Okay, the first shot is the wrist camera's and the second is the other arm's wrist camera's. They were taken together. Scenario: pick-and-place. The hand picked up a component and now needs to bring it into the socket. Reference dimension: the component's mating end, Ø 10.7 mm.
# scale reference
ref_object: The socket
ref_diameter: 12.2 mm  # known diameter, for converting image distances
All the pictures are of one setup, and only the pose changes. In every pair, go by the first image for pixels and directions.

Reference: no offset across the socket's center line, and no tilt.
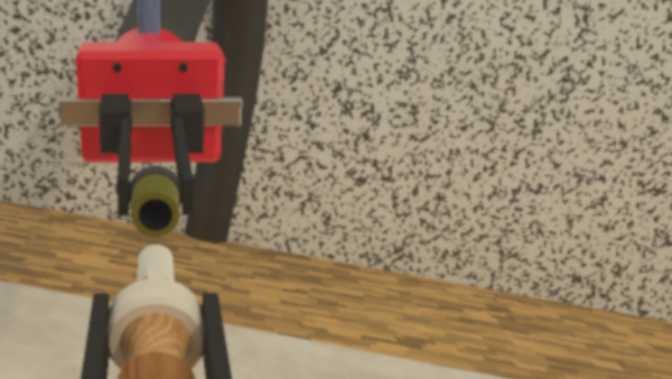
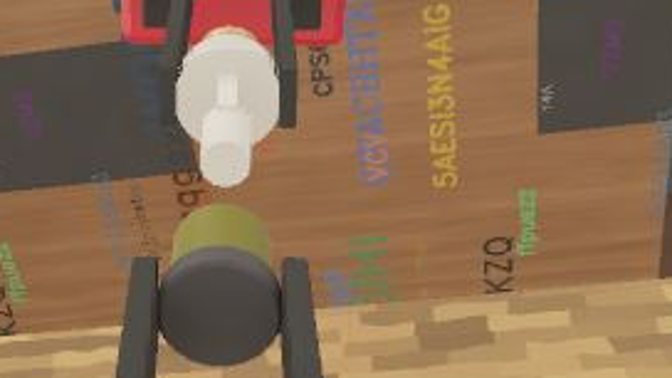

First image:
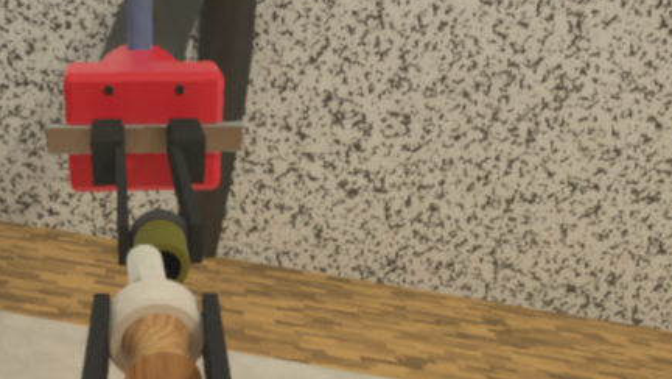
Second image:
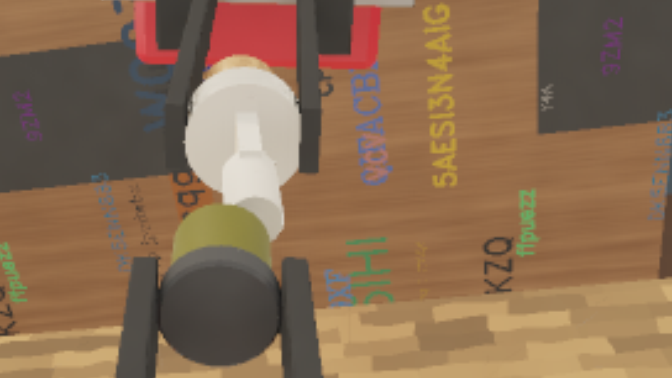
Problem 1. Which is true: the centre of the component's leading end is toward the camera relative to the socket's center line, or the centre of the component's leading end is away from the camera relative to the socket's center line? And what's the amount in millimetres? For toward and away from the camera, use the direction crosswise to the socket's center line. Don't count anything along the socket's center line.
Toward, 4.2 mm
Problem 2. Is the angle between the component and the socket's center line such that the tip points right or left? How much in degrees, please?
Left, 3 deg
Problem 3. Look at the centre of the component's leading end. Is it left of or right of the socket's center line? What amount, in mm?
Left, 5.5 mm
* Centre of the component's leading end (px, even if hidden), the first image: (144, 259)
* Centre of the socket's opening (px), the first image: (162, 267)
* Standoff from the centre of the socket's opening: 1.9 mm
